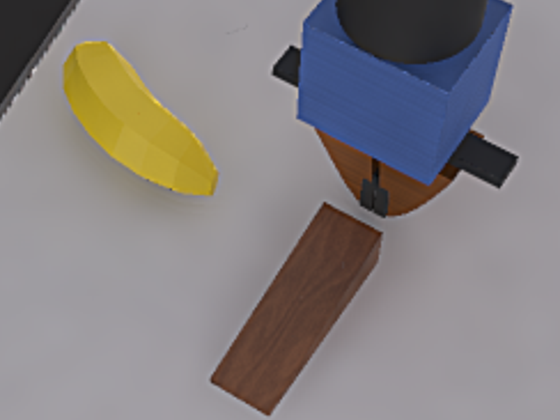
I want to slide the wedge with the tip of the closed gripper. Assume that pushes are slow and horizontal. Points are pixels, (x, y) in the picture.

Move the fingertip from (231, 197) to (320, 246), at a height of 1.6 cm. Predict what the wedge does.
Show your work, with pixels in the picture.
In the picture, it goes mostly right.
The center of mass is at (311, 291). Projected to the push's height, it's at (312, 281).
The push's line passes above the center of mass.
Pushing right, above the center of mass, turns it clockwise.
Answer: It slides, and turns clockwise by about 20° (seen from above).
